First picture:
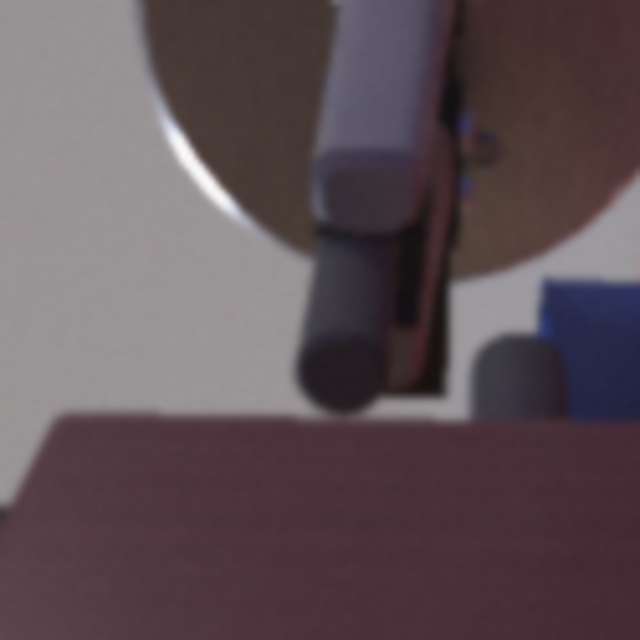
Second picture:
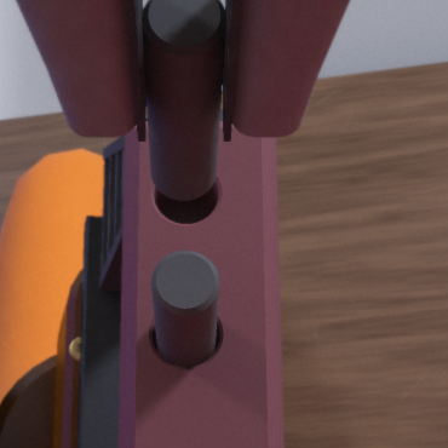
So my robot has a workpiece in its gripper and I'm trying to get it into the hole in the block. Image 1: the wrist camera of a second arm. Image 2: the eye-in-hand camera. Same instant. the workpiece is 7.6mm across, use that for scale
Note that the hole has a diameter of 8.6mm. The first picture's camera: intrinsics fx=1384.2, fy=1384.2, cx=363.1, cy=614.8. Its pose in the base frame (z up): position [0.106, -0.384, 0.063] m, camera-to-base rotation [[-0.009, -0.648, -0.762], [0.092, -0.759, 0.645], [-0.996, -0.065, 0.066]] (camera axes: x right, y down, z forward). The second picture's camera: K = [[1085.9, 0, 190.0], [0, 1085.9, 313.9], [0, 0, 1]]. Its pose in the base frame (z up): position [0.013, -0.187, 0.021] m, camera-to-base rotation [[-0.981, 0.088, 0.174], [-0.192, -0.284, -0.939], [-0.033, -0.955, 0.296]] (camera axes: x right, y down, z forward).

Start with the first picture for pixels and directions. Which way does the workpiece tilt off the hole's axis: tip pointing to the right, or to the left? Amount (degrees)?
right, 1°

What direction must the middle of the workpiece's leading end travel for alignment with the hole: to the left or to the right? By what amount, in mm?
left, 5 mm

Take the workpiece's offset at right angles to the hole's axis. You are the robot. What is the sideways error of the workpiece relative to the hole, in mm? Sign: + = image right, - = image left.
+5 mm

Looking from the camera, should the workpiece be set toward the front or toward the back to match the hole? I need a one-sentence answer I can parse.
It should be set toward the back.

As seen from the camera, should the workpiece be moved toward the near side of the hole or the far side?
far

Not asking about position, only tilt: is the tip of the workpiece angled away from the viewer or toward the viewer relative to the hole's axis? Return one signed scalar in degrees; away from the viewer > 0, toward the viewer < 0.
-1
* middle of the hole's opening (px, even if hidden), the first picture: (236, 505)
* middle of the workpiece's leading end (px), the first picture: (341, 377)
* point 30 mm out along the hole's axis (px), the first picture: (288, 310)
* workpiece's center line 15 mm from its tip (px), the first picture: (351, 295)
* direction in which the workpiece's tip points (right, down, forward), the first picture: [-0.05, 0.62, -0.79]
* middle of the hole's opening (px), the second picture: (186, 192)
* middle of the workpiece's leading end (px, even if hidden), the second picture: (183, 173)
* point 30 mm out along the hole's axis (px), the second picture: (185, 75)
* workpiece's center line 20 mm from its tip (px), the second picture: (184, 79)
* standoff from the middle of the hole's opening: 18 mm
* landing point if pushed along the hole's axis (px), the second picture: (184, 232)
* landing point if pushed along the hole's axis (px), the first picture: (317, 504)

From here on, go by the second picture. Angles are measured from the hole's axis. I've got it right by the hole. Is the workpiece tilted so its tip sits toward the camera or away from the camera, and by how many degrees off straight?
Tip toward the camera, 2°

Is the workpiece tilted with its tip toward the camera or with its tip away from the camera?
It's tilted 2° with its tip toward the camera.
